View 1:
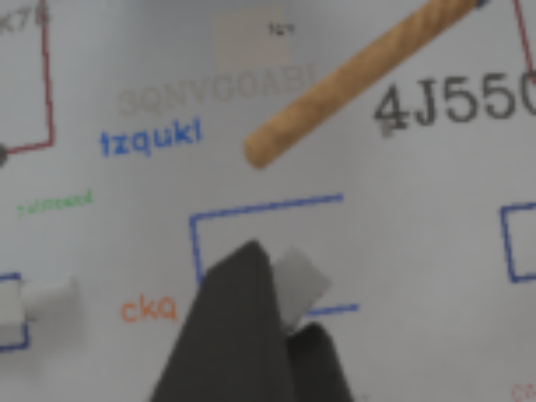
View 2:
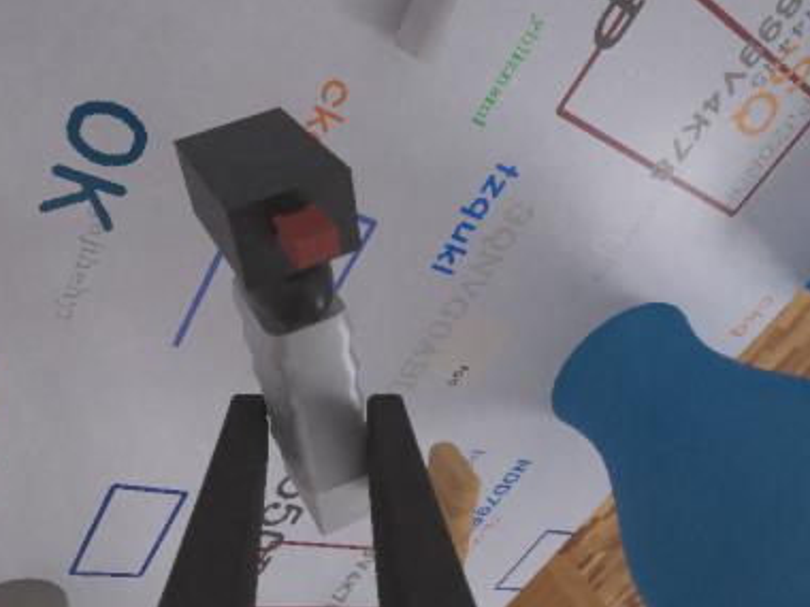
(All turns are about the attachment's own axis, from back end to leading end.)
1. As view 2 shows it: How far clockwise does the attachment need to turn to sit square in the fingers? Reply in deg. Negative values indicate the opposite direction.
23
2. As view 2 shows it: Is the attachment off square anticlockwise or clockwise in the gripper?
anticlockwise
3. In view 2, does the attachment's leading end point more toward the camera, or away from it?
away
